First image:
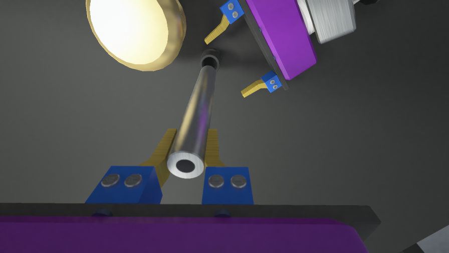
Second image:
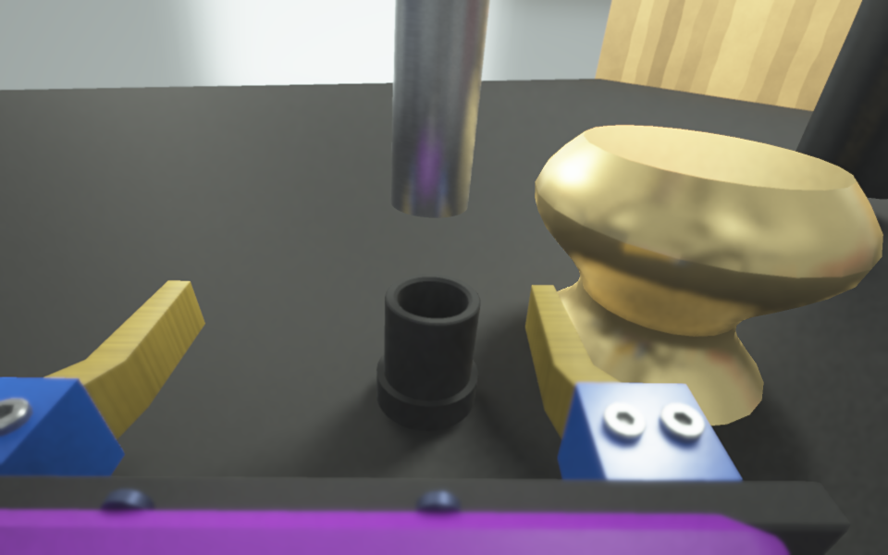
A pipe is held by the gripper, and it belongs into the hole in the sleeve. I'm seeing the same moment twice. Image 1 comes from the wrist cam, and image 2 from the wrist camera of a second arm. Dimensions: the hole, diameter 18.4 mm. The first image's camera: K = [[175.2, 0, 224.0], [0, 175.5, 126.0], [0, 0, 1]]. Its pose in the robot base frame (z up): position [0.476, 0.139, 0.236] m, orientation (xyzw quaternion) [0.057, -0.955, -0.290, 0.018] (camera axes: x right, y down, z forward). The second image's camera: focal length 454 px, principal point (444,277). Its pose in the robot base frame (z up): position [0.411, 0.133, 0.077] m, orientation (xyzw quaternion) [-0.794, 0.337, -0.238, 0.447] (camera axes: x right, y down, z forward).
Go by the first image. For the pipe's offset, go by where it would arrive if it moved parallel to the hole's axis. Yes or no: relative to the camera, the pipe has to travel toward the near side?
Yes

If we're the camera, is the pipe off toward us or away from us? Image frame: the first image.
away from us
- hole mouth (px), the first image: (209,65)
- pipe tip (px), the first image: (208,73)
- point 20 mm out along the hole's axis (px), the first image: (208,69)
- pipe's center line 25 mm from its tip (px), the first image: (206,81)
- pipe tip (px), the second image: (429,203)
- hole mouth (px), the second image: (433,296)
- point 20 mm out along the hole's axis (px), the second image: (438,223)
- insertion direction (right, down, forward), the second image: [-0.08, 0.87, 0.49]
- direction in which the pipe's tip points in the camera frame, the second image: [-0.08, 0.87, 0.49]
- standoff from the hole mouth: 24.0 mm
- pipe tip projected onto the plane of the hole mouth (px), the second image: (423,291)
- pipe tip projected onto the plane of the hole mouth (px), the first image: (209,67)

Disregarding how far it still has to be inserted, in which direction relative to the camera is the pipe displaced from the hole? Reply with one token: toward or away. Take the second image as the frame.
away

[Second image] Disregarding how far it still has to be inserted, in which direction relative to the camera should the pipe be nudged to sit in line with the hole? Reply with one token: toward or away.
toward
